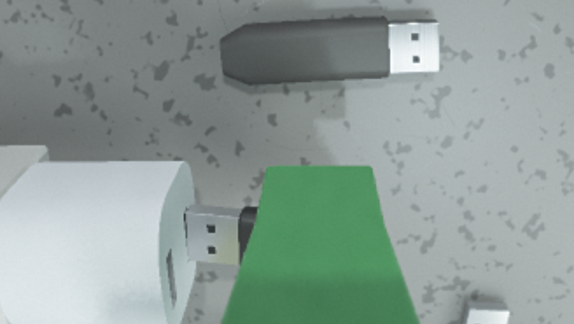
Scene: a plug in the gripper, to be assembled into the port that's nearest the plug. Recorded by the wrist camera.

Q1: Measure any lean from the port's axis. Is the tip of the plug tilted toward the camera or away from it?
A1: away
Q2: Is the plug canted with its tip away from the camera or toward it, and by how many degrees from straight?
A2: Tip away from the camera, 4°
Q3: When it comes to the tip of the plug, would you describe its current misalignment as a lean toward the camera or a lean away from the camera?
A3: Away
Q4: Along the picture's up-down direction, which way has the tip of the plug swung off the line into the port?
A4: Upward
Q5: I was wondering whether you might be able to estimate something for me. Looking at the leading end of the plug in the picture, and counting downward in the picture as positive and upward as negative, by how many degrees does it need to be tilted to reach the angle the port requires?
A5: +5°
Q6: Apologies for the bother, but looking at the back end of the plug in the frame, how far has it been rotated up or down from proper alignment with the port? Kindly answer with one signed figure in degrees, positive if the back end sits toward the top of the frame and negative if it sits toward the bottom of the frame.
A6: -5°
